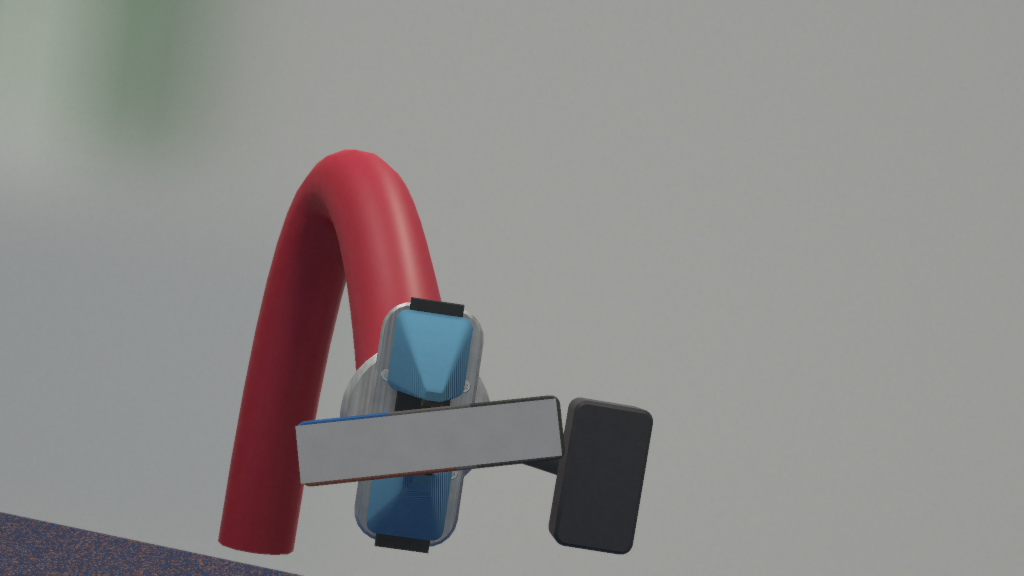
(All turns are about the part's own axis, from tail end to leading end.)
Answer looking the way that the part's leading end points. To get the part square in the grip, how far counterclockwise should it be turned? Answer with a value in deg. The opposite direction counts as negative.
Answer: +14.2

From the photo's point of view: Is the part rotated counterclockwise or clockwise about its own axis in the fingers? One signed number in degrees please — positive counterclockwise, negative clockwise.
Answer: +14.2

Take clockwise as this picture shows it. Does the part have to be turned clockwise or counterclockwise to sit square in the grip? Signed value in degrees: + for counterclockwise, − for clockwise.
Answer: -14.2

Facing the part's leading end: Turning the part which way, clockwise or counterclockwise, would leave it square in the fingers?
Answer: Clockwise
